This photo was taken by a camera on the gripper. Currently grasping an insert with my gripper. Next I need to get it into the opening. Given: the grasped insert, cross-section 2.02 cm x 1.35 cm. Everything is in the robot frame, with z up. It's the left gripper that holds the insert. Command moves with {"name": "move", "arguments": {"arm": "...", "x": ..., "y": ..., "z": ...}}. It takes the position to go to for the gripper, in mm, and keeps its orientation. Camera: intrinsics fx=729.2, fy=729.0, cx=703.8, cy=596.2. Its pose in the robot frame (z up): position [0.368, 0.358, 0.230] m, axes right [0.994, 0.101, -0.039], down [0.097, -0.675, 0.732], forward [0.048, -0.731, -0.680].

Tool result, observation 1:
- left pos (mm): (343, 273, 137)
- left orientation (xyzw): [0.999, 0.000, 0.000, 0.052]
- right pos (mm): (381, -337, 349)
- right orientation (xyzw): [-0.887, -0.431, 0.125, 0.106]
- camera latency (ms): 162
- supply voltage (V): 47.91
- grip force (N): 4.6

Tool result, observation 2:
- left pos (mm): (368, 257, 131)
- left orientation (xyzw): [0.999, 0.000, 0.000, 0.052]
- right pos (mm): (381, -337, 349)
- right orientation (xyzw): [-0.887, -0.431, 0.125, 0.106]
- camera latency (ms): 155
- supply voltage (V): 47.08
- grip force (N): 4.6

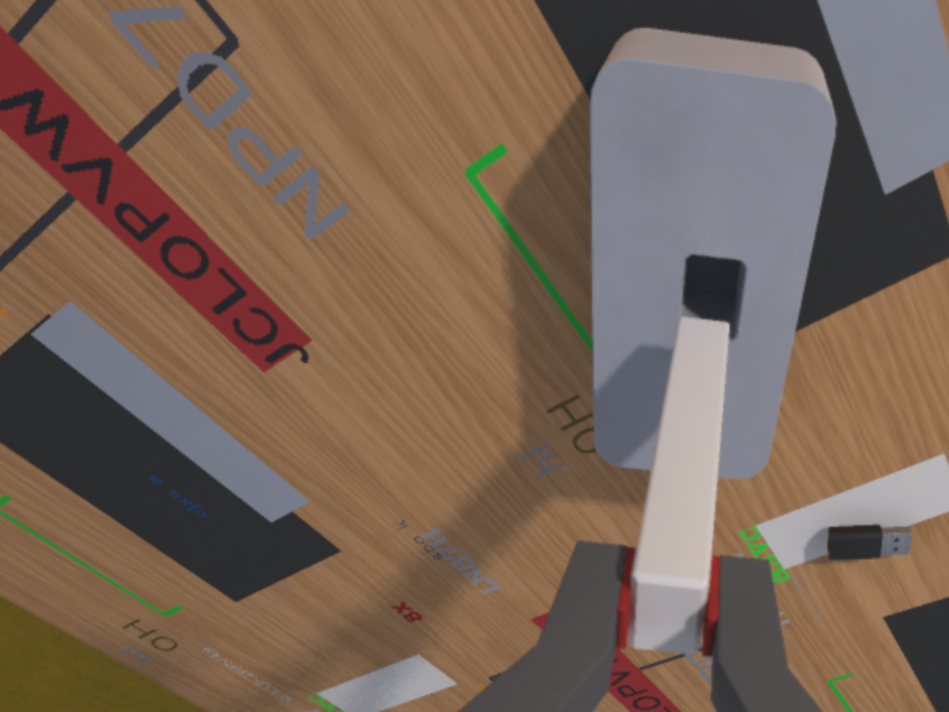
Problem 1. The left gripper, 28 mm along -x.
{"name": "move", "arguments": {"arm": "left", "x": 340, "y": 257, "z": 131}}
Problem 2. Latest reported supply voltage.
47.08 V
